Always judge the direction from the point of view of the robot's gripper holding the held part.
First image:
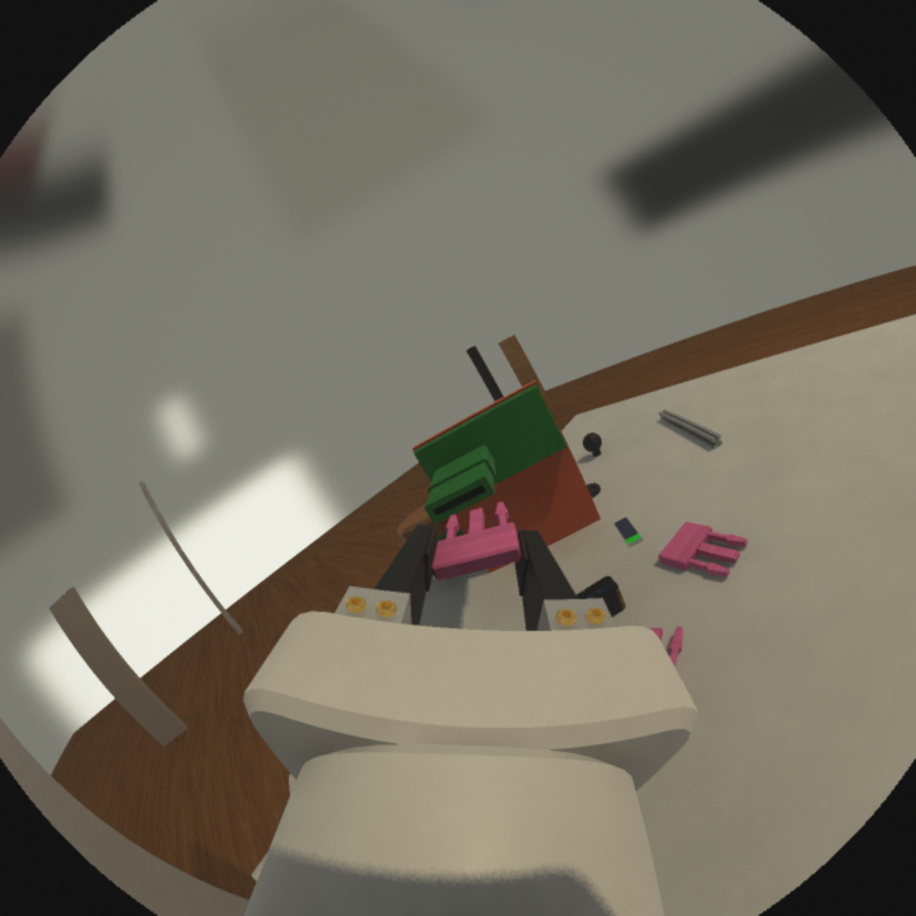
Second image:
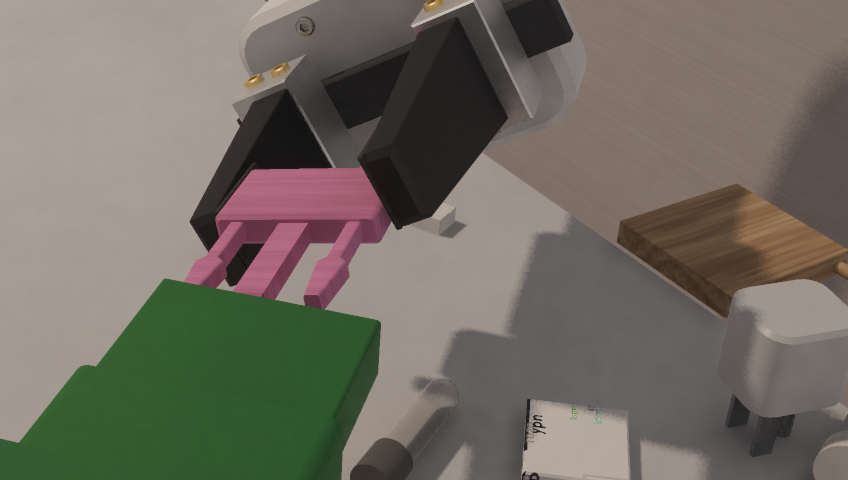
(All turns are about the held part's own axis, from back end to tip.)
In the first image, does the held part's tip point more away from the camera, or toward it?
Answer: away

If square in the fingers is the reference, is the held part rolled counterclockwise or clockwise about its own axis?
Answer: counterclockwise
